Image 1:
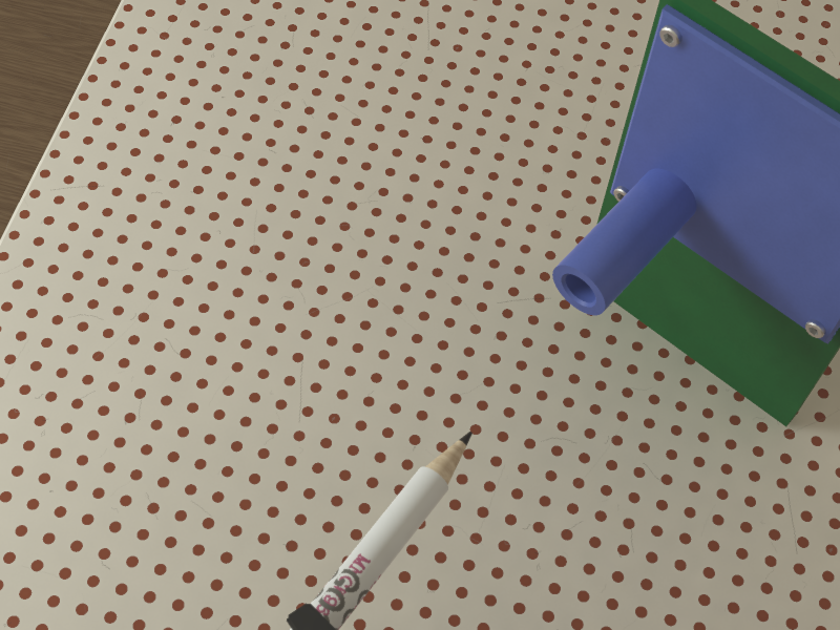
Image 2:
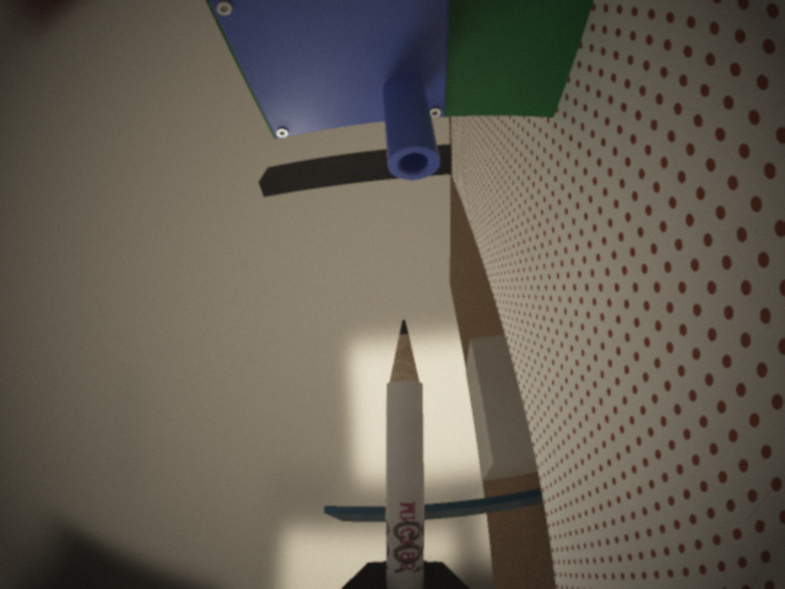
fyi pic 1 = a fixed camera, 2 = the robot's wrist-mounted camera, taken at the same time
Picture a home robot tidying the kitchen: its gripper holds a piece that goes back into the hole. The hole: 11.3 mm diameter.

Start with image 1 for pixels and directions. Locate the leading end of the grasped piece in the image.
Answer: (470, 432)
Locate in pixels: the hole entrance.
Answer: (578, 290)
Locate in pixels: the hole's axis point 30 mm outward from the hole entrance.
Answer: (516, 355)
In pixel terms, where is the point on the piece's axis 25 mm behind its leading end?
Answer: (418, 498)
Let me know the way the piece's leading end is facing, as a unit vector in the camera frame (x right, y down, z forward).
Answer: [0.58, -0.67, 0.47]
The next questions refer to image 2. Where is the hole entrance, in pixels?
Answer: (414, 164)
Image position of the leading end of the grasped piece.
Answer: (403, 320)
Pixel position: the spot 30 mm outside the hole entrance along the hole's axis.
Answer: (422, 232)
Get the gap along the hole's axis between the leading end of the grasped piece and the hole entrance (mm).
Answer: 61.3
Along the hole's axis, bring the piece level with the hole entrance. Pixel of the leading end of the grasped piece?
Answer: (390, 153)
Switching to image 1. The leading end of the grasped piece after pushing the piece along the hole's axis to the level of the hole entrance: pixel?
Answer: (603, 291)
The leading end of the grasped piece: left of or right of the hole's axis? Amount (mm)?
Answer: 5.5 mm right
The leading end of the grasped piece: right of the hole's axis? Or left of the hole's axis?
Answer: Right
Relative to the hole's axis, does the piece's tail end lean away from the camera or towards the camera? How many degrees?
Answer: 4.3° towards
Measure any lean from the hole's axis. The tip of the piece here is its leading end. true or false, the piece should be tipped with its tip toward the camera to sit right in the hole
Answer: true
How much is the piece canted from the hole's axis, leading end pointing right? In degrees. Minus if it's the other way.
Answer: -4.1
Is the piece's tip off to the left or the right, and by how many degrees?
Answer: The left, 4.1°
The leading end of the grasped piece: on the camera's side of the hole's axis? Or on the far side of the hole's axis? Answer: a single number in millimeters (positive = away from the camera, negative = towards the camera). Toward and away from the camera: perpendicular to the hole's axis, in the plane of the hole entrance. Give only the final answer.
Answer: -9.9
